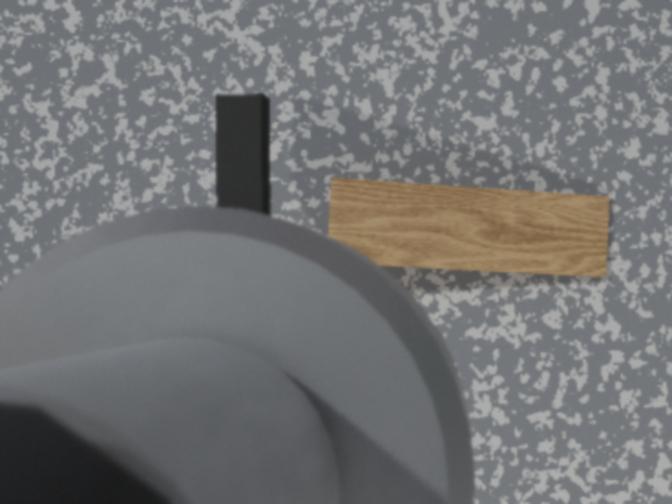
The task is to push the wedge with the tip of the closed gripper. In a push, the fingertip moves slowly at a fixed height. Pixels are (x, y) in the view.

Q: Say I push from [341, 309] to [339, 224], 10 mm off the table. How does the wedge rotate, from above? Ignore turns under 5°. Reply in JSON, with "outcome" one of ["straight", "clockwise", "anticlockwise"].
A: {"outcome": "clockwise"}
